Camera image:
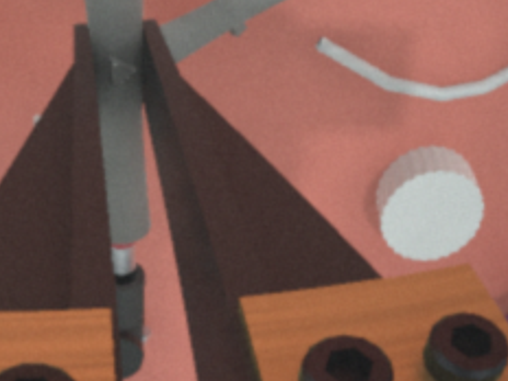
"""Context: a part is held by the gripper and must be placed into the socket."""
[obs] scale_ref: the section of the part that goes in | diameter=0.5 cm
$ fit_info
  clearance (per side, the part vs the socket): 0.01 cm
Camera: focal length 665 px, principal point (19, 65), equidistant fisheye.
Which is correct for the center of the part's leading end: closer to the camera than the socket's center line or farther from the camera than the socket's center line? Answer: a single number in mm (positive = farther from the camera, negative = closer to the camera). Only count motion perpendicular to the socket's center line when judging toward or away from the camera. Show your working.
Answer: Tip at (121, 265), socket at (121, 274)
Gap along the axis ≈ 2.2 mm
Pushed straight in, it lands at (121, 274)
Its miss has a component of 0.0 px closer to the camera
Scale that way ≈ 3.84 px/mm
Offset = 0.0 / 3.84 = 0.0 mm
Answer: 0.0
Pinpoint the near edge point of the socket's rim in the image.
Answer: (121, 285)
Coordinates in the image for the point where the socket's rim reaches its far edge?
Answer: (121, 264)
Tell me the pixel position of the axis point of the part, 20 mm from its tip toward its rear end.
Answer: (120, 168)
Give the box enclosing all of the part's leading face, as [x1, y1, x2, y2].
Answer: [106, 255, 136, 274]
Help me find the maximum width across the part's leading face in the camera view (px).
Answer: 29
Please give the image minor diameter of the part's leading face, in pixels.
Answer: 19
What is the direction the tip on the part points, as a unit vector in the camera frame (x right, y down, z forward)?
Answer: [0.09, 0.91, 0.40]
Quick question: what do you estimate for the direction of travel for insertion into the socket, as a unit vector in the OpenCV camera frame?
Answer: [0.09, 0.91, 0.40]
